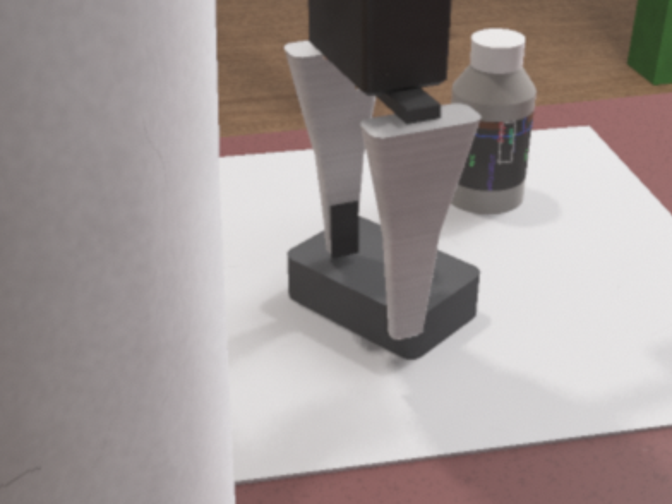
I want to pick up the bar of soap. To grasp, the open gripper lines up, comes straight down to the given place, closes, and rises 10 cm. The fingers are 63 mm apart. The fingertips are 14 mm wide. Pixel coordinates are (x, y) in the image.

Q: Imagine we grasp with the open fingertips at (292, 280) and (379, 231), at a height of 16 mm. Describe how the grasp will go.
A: It's held firmly, and lifts cleanly.
